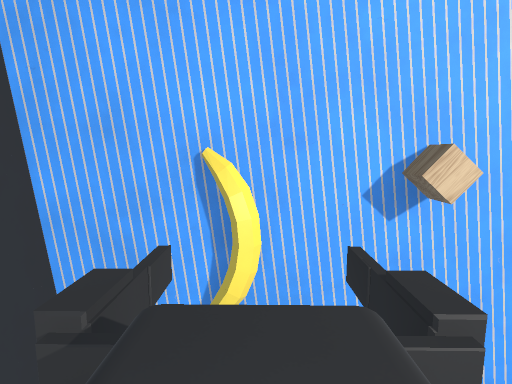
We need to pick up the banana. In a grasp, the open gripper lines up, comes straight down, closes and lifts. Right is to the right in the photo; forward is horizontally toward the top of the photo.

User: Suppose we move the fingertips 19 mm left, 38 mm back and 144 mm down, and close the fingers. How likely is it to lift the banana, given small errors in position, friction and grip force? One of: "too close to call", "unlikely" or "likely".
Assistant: likely

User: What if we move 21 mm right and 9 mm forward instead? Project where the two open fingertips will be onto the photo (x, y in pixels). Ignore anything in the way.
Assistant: (210, 246) and (387, 247)

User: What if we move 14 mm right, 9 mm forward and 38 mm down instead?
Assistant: (209, 228) and (351, 229)
